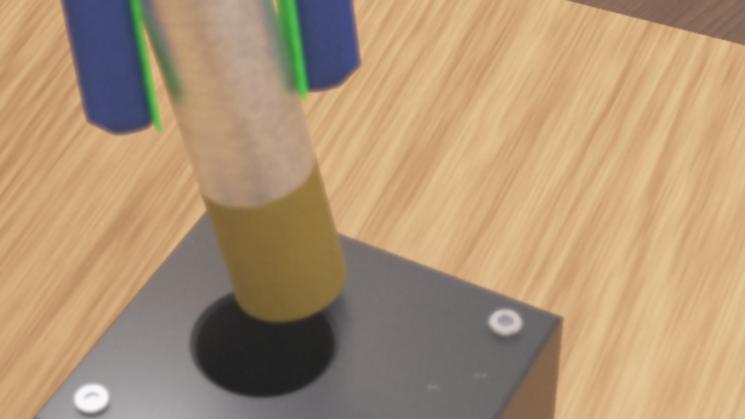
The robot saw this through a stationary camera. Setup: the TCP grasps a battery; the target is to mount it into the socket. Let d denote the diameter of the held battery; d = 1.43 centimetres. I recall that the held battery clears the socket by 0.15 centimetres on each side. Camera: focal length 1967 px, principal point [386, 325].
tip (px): [291, 282]
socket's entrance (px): [265, 340]
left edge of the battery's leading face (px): [235, 292]
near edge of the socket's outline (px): [268, 393]
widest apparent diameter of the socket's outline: 140 px
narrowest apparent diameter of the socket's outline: 104 px
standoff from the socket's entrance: 3 mm
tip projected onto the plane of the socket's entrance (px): [292, 296]
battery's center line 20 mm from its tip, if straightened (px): [284, 164]

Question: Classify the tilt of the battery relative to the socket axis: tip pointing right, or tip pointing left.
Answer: right

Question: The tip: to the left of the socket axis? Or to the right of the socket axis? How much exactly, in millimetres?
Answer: 4 mm right

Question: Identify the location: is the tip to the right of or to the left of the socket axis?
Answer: right

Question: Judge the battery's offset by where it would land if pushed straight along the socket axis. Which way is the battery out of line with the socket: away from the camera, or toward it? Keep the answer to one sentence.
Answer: It is out of line away from the camera.

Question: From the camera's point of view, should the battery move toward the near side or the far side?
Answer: Toward the near side.

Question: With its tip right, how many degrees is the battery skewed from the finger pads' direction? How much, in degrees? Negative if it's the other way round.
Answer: 8

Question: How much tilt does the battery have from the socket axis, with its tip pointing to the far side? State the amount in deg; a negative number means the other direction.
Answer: -3
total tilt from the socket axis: 10 degrees
